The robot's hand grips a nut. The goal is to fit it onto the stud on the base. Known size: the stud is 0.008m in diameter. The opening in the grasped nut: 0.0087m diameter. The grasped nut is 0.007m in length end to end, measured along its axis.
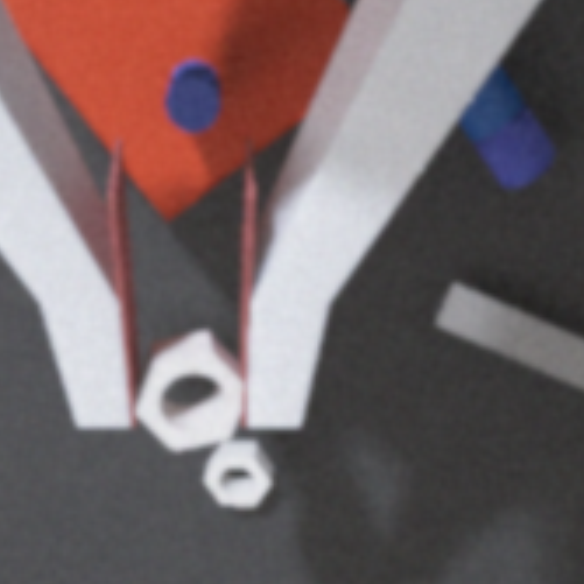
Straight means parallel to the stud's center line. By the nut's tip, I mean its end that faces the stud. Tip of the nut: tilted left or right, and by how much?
Left by 7°
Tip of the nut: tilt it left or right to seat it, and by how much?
Right by 7°
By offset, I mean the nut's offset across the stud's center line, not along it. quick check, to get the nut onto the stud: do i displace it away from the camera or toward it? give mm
toward the camera, 30.6 mm
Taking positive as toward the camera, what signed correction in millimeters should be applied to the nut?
+30.6 mm
